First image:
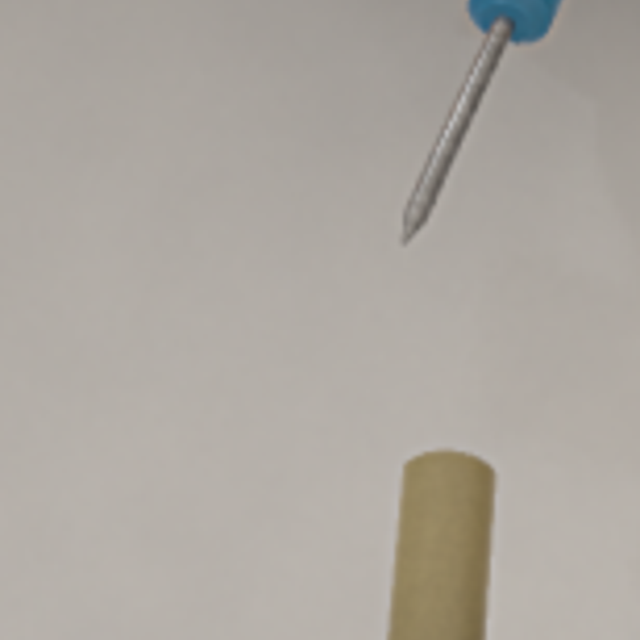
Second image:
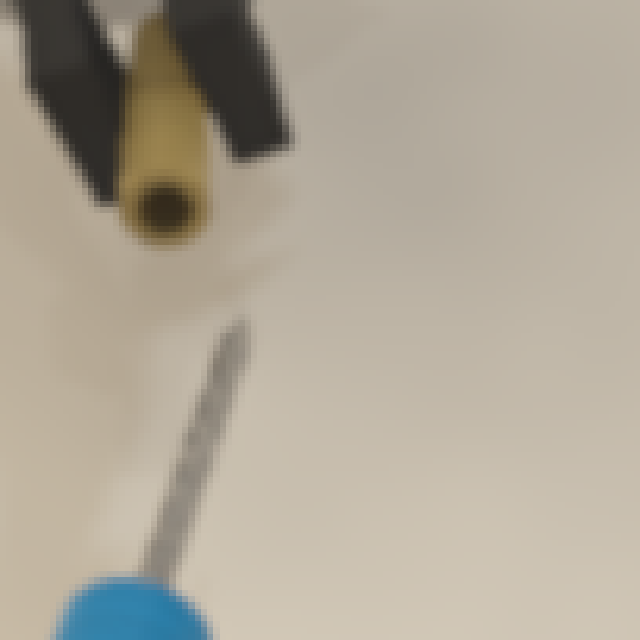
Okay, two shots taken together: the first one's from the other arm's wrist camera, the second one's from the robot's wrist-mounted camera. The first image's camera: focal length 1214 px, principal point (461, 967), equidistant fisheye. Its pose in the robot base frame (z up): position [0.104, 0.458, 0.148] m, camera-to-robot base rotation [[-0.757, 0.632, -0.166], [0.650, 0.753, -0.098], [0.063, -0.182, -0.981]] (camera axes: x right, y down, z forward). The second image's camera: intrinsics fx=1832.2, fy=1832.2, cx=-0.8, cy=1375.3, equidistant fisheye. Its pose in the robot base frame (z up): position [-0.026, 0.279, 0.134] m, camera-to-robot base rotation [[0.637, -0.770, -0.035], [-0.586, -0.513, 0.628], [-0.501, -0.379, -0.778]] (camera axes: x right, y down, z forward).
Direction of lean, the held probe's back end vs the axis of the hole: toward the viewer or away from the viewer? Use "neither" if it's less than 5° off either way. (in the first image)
neither
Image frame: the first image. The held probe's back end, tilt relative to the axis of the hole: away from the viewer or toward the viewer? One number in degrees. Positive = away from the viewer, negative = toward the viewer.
0
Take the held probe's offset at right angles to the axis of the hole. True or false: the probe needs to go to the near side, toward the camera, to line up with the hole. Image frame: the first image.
True
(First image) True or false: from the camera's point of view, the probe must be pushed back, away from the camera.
False
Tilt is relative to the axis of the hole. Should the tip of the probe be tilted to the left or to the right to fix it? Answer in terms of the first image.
The tip should be tilted to the right.
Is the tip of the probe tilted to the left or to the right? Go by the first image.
The tip is tilted to the left.
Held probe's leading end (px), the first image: (403, 244)
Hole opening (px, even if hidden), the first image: (449, 470)
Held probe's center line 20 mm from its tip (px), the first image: (460, 116)
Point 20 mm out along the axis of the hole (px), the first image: (464, 293)
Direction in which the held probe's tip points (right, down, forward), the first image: [-0.29, 0.95, -0.10]
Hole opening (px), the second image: (165, 210)
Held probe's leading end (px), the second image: (244, 319)
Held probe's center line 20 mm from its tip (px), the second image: (196, 461)
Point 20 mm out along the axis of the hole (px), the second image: (163, 299)
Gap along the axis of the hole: 26.8 mm
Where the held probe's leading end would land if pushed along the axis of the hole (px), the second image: (236, 196)
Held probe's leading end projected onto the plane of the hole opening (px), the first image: (378, 472)
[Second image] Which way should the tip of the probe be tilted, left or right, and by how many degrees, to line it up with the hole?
Left, 11 degrees
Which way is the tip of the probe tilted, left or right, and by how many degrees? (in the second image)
Right, 11 degrees
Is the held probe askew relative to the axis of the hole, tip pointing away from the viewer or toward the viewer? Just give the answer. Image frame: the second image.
Toward
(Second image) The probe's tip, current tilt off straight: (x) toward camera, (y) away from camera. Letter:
x
